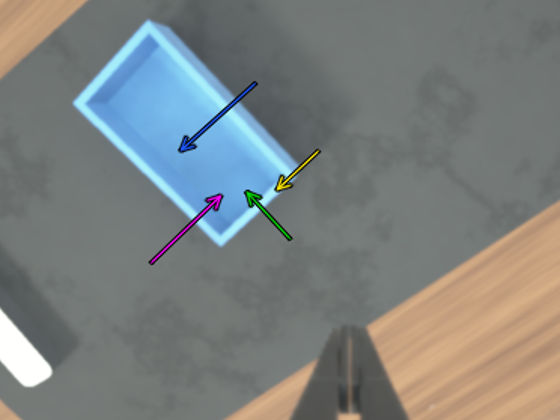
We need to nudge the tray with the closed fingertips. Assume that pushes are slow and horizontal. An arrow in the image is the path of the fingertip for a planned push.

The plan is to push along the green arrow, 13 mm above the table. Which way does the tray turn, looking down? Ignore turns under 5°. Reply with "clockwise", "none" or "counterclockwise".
none
